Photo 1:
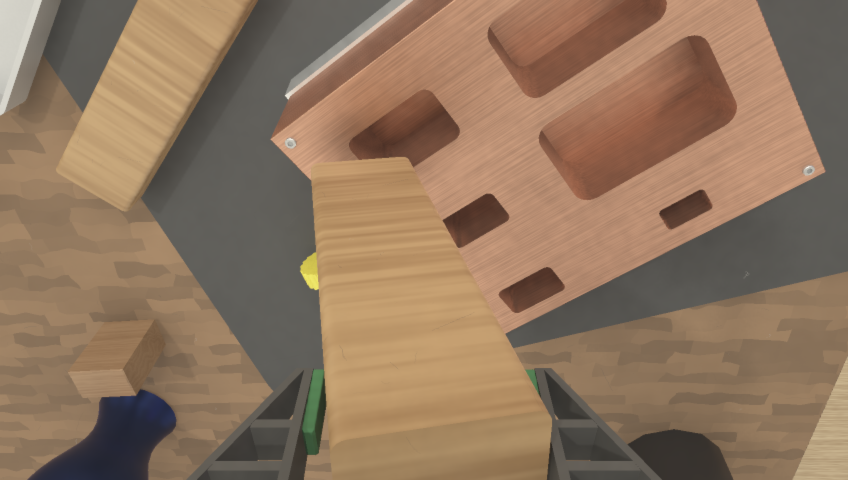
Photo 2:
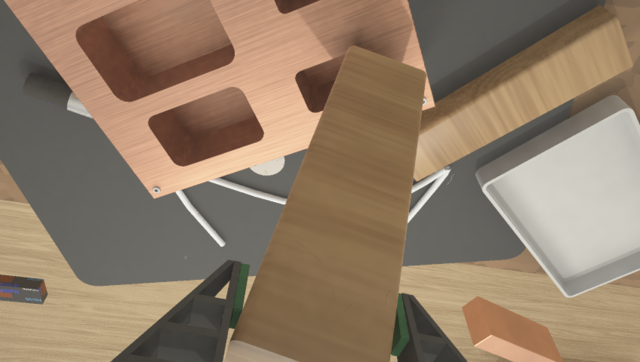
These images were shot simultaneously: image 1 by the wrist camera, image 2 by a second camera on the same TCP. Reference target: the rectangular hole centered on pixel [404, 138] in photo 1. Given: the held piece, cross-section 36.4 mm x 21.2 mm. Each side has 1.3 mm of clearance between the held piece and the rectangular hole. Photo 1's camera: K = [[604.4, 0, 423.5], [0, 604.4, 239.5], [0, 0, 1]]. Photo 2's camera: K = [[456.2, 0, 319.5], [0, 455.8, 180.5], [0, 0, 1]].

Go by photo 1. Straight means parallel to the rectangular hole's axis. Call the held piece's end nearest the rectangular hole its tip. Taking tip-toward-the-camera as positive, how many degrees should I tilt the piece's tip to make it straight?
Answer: 12 degrees
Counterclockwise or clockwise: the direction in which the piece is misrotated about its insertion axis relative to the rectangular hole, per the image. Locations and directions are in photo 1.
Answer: clockwise
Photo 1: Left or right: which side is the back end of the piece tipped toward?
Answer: Right
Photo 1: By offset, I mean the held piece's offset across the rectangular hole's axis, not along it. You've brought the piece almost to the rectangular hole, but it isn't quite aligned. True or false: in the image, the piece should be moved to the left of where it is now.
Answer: False
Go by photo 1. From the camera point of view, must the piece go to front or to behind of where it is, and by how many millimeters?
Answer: To front, 14.6 mm
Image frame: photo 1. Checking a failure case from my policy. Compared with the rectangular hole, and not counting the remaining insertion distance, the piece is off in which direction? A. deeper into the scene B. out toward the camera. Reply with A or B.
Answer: A
